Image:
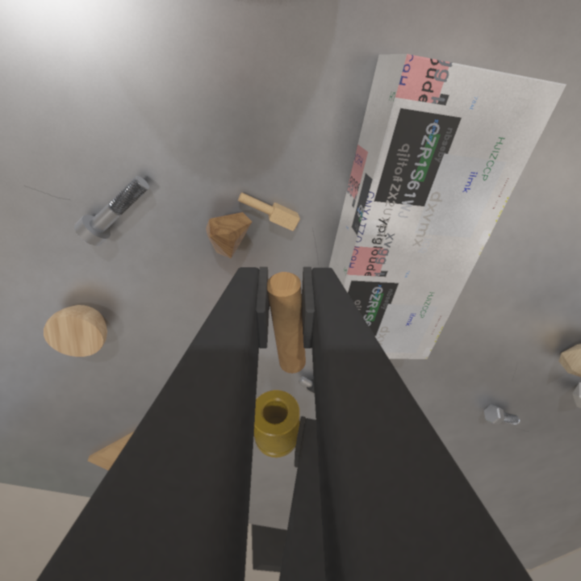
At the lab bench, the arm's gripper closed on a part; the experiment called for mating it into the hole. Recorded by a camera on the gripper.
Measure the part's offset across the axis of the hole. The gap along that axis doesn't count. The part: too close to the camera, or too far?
Too close

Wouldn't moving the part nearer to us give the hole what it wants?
No

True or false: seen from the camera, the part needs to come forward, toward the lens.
False

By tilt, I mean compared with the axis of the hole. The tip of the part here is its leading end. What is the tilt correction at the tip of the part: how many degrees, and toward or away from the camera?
3° toward the camera

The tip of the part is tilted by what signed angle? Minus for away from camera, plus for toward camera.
-3°

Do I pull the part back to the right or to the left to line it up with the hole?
left

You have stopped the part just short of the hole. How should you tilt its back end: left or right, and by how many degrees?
Right, 4°

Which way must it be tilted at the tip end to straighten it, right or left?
left

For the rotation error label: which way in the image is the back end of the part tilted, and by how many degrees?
Left, 4°
